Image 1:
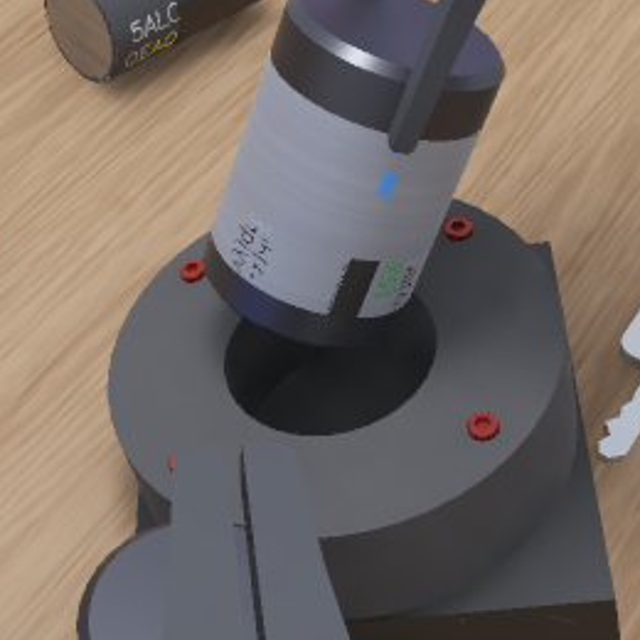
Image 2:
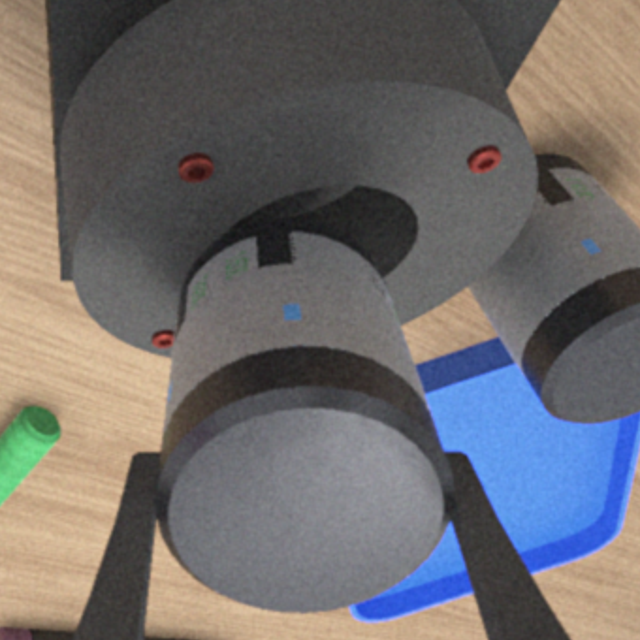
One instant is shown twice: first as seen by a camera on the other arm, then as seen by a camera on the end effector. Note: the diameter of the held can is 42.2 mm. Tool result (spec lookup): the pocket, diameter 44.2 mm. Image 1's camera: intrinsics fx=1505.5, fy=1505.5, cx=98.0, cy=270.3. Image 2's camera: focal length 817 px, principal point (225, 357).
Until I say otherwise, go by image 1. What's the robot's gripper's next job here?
Tilt the held can's back end 31.7 degrees left and 9.1 degrees towards the camera, pivoting on its leading end. Shift the held can 2.4 mm right and 8.4 mm towards the camera. Then guide it straight in.

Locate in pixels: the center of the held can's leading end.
(298, 291)

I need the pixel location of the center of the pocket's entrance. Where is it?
(328, 350)

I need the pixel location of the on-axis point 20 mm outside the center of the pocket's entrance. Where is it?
(308, 284)

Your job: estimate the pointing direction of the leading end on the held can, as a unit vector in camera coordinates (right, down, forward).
[-0.24, 0.81, 0.53]

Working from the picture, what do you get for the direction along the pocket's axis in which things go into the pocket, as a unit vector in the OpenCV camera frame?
[0.29, 0.68, 0.67]

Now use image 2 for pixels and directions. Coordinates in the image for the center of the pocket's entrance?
(312, 255)

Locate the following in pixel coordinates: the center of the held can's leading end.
(282, 311)

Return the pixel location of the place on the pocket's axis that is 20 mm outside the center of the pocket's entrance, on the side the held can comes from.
(335, 339)

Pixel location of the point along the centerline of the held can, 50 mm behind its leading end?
(299, 470)

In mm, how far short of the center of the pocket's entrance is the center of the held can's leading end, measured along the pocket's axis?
10.5 mm

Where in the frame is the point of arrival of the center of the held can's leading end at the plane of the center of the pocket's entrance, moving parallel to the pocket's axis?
(272, 268)

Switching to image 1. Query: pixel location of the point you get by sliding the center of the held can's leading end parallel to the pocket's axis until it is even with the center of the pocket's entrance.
(308, 324)
